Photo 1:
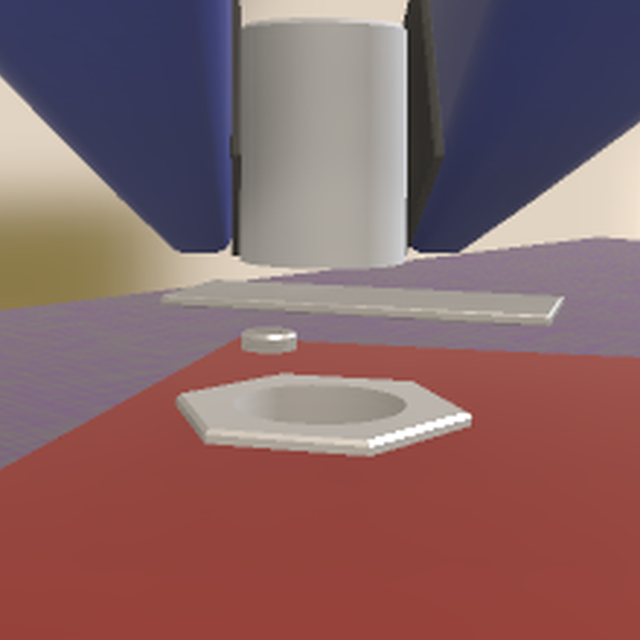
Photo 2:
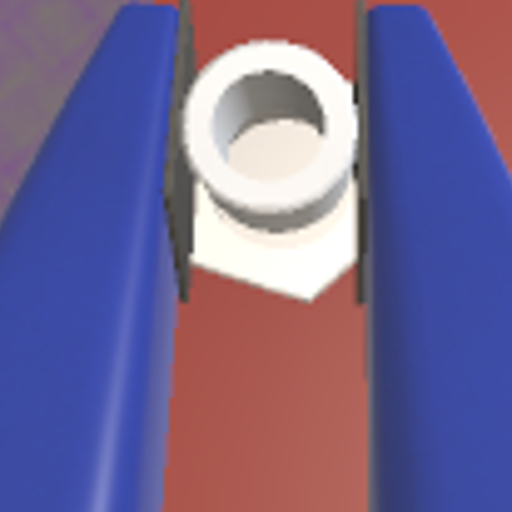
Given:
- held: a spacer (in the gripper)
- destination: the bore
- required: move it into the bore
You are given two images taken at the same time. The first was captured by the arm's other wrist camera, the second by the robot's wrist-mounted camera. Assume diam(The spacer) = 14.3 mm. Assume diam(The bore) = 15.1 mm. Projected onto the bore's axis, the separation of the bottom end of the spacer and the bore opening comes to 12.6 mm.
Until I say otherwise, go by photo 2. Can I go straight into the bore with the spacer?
Yes. It's lined up and straight, so push it straight in.
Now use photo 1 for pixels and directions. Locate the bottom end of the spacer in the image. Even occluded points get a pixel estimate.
(322, 259)
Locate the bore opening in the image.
(320, 403)
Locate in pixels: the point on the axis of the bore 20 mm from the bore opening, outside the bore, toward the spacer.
(322, 173)
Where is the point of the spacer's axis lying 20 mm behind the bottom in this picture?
(323, 26)
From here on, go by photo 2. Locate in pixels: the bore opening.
(281, 175)
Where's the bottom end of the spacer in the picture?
(277, 157)
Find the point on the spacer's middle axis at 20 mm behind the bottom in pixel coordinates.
(268, 125)
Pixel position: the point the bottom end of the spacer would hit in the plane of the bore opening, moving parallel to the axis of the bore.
(281, 173)
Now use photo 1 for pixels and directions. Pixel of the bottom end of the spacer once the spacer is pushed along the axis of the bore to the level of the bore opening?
(320, 402)
